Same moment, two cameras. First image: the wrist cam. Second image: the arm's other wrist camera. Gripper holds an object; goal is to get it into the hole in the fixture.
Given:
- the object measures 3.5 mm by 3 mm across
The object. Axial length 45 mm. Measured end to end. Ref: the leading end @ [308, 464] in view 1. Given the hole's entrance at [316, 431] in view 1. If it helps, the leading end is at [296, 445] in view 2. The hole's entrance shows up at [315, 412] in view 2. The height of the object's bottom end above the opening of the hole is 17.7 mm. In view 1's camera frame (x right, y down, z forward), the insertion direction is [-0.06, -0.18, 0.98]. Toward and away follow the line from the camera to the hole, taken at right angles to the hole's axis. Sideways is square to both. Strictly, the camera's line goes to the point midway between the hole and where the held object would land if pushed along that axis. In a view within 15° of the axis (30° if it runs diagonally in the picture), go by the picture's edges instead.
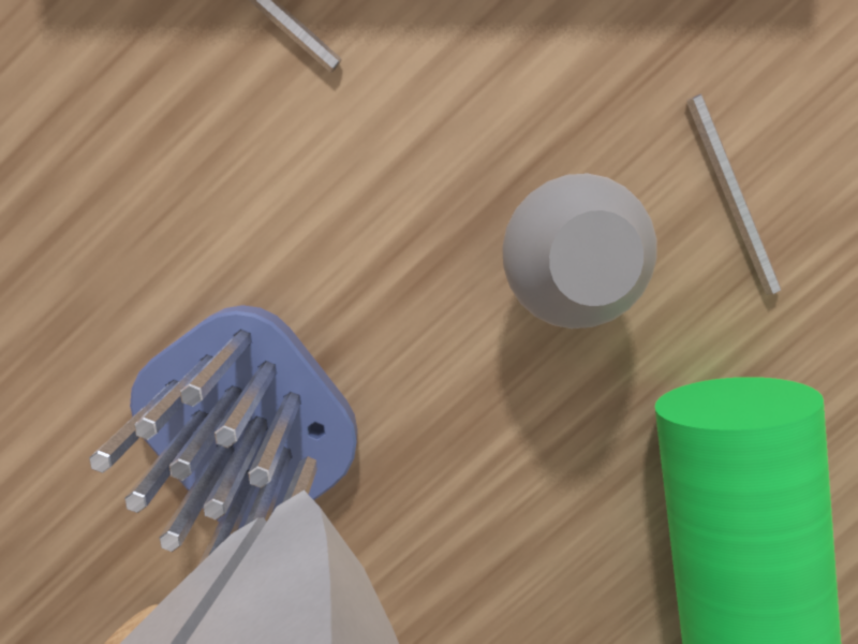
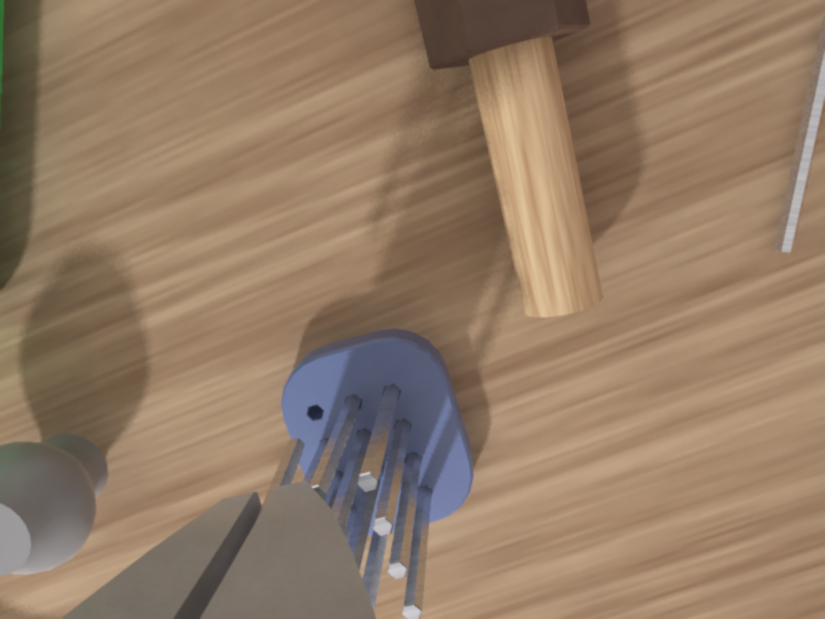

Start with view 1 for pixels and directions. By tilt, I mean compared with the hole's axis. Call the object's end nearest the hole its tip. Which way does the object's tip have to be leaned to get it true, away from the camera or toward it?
Away

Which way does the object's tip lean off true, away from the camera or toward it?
Toward
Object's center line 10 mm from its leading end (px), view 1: [299, 488]
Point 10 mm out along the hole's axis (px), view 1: [311, 447]
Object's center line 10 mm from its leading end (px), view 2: [287, 468]
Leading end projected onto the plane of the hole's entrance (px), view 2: [314, 410]
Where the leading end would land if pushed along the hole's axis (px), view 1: [317, 432]

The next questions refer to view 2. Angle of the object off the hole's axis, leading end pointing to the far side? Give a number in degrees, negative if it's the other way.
3

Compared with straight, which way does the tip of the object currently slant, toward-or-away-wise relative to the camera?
Away from the camera
